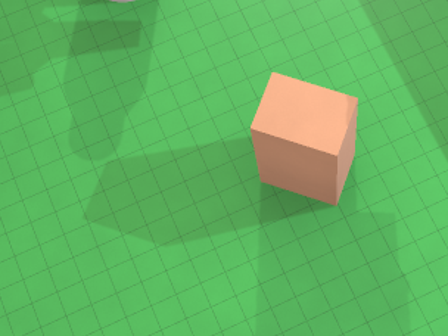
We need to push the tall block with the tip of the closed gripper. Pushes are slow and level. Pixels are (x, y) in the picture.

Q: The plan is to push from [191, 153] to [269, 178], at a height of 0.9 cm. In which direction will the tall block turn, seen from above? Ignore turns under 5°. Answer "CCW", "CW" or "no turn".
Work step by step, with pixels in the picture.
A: In the picture, it goes mostly right.
The center of mass is at [306, 142]. Projected to the push's height, it's at [307, 163].
The push's line passes below the center of mass.
Pushing right, below the center of mass, turns it counterclockwise.
Answer: CCW
